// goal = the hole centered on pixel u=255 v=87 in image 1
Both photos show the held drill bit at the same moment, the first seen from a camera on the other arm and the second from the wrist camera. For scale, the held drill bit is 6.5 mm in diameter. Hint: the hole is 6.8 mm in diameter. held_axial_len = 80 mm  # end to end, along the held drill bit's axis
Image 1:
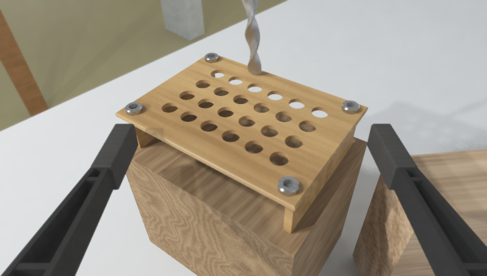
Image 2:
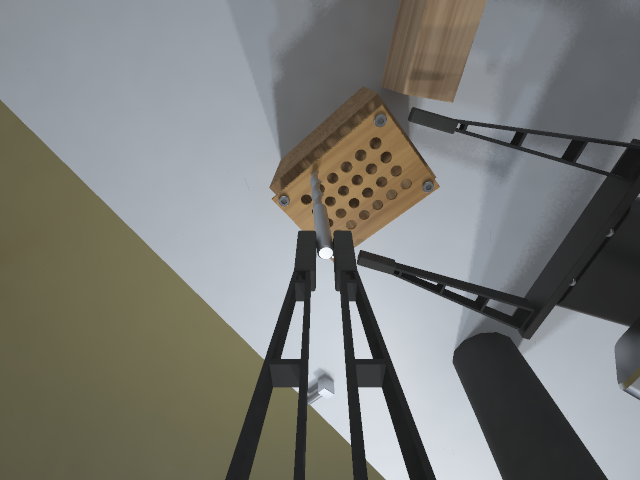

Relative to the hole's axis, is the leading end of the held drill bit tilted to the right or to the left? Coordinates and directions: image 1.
right

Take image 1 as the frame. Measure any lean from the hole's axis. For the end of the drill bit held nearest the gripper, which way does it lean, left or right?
left

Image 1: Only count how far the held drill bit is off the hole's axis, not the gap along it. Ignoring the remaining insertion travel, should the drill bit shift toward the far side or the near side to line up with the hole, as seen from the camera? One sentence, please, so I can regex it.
It should shift toward the near side.

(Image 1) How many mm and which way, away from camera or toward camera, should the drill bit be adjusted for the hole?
10.7 mm toward the camera.

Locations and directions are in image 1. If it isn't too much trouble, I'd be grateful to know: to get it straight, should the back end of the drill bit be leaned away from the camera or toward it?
Away

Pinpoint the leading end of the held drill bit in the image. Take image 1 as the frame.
[254, 71]

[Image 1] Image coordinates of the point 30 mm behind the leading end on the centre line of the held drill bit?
[250, 8]

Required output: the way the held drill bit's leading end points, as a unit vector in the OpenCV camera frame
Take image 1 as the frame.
[0.07, 0.69, 0.72]

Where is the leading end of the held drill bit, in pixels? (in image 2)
[314, 174]

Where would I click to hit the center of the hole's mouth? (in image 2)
[332, 178]

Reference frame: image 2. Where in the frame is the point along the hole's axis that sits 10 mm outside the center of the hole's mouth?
[333, 183]

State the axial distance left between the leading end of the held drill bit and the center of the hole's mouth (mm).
1.4 mm

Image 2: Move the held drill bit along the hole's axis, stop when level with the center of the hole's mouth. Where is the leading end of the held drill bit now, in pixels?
[315, 173]

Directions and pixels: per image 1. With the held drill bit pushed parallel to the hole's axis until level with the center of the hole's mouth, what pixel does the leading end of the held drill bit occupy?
[254, 74]
